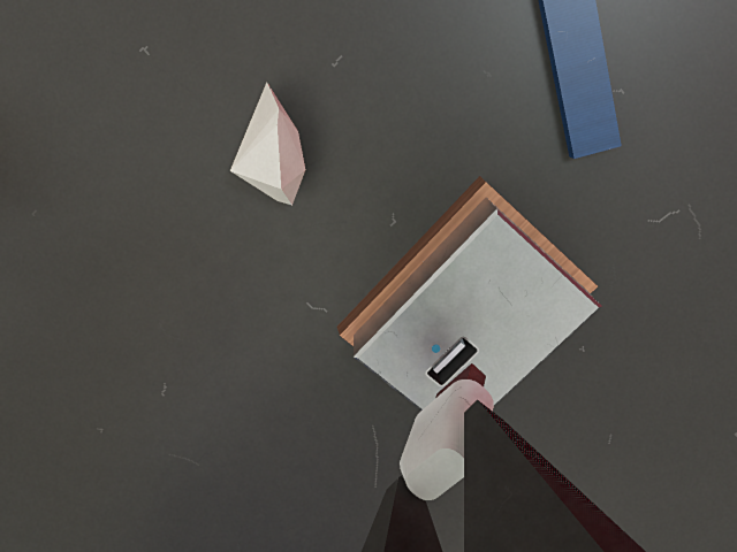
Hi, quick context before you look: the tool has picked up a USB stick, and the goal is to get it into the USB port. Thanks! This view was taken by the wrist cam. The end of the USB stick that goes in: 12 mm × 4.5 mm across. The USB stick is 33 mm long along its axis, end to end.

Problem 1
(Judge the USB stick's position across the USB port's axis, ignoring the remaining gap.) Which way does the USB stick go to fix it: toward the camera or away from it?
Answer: Toward the camera, 1.6 mm.
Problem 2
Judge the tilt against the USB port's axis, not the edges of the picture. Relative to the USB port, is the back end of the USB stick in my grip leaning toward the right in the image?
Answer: No
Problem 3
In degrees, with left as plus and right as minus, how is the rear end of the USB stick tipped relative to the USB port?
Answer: +15.7°
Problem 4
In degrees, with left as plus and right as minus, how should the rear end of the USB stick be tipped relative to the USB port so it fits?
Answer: -15.7°
